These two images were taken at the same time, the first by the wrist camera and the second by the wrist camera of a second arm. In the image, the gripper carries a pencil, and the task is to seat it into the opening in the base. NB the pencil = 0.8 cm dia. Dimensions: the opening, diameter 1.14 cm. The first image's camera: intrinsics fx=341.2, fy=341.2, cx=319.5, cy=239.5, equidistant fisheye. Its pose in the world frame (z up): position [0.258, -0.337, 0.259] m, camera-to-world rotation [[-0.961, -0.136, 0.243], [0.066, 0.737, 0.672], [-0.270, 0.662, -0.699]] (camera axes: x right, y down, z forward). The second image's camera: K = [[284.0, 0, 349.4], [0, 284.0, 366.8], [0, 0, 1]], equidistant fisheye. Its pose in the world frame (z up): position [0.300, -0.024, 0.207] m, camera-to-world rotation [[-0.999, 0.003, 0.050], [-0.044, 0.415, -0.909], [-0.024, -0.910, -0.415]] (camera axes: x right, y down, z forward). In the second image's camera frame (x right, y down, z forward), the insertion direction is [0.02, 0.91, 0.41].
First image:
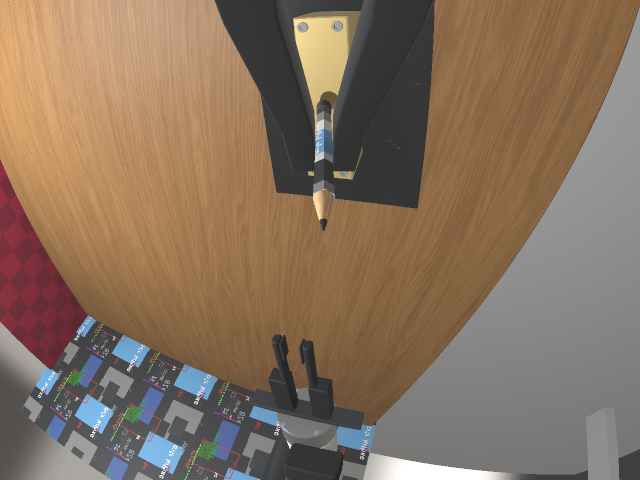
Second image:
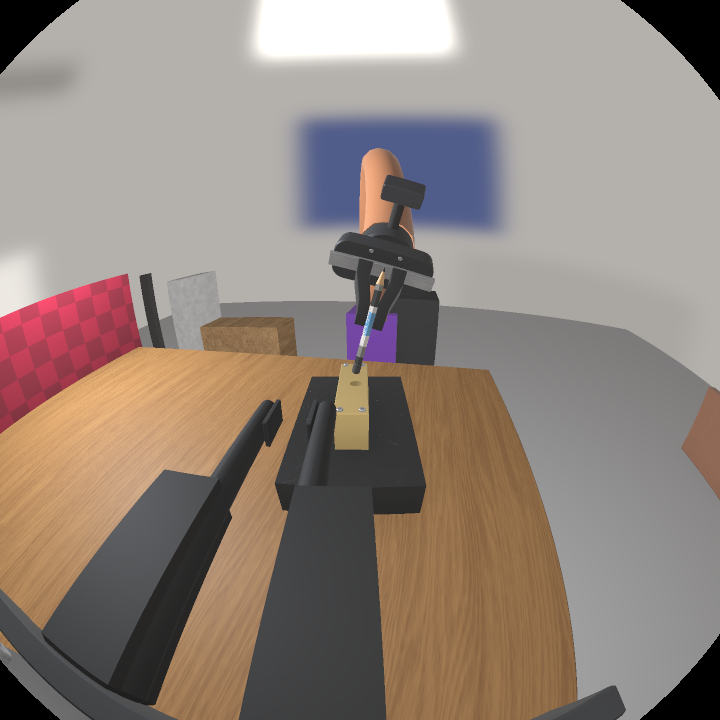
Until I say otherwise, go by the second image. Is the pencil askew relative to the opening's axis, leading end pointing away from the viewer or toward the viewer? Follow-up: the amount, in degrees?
0°
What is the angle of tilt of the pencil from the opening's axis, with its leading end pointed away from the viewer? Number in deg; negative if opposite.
0
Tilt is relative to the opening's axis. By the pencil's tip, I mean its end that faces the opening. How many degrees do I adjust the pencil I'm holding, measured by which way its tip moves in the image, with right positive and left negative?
15°
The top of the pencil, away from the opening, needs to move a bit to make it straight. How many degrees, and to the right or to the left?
15° to the left
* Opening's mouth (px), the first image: (329, 100)
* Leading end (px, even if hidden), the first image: (323, 106)
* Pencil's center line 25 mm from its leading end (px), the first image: (323, 123)
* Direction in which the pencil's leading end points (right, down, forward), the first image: [0.01, -0.67, 0.74]
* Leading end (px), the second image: (355, 372)
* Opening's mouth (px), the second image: (355, 383)
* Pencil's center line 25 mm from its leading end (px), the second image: (361, 349)
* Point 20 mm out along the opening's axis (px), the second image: (355, 364)
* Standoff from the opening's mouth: 11.6 mm
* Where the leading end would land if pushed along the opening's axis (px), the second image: (355, 383)
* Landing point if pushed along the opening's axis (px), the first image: (329, 99)
